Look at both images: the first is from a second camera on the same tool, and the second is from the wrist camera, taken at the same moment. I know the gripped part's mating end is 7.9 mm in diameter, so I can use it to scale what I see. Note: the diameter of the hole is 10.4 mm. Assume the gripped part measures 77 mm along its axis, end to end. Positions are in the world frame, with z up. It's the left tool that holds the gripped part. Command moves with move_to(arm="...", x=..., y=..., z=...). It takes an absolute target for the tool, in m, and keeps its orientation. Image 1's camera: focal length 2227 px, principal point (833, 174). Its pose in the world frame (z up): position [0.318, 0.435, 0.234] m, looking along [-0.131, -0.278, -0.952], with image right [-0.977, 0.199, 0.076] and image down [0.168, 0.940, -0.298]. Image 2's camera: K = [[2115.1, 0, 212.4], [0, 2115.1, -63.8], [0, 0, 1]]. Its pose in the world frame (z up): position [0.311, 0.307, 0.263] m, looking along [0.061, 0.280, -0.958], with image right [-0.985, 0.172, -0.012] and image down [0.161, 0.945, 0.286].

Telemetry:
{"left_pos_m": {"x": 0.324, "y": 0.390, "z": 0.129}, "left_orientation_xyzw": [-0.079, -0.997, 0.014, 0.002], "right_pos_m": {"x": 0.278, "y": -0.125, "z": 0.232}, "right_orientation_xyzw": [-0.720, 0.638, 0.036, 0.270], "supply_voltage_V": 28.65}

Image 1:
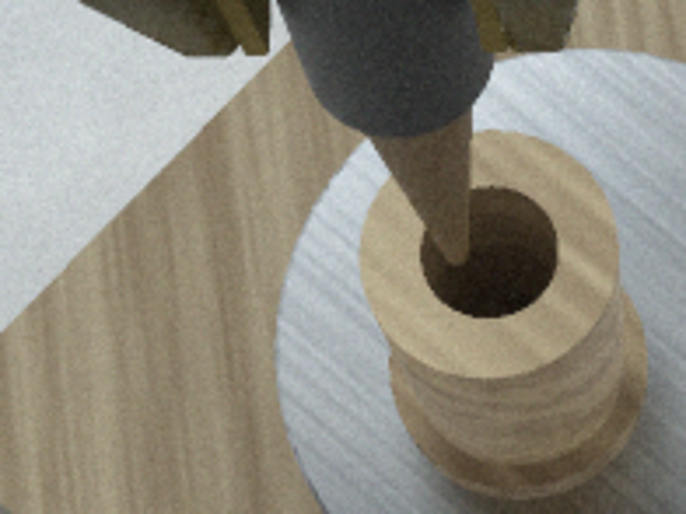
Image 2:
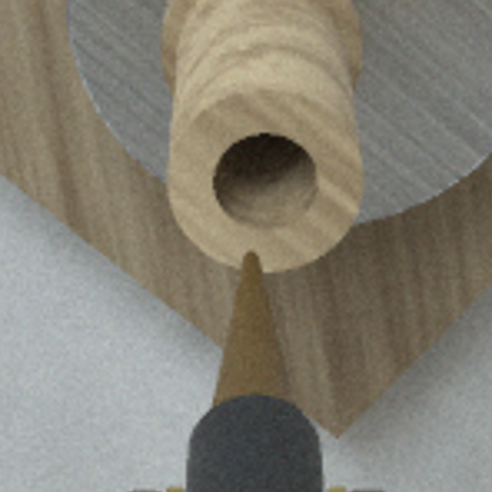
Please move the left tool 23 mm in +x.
move_to(arm="left", x=0.347, y=0.390, z=0.129)
